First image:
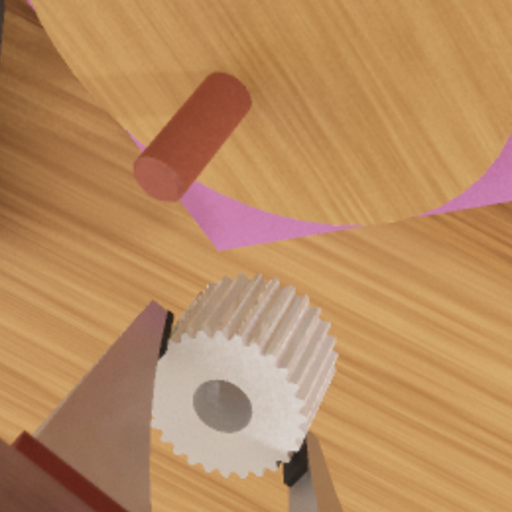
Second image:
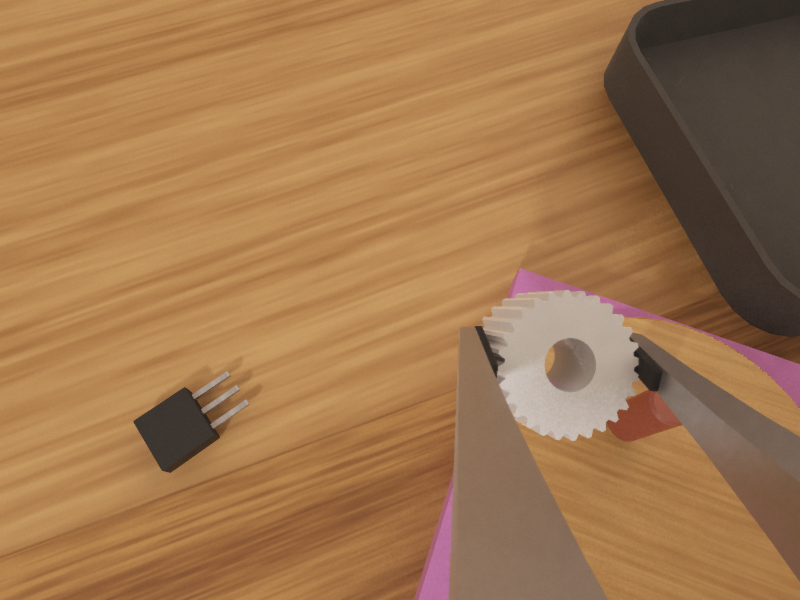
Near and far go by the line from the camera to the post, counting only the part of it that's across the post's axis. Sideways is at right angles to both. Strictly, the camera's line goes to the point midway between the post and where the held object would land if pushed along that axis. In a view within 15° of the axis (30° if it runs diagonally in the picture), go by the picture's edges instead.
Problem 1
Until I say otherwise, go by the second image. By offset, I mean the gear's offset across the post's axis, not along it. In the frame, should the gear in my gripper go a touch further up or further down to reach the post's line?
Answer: down
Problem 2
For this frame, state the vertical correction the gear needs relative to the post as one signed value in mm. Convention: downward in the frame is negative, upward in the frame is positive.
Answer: -9 mm
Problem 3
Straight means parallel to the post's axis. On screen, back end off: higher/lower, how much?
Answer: Lower, 21°
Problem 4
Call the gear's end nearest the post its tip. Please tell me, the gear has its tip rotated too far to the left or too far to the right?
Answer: Too far to the left.
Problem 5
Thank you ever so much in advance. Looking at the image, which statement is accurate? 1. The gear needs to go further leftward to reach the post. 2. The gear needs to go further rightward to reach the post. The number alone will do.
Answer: 2
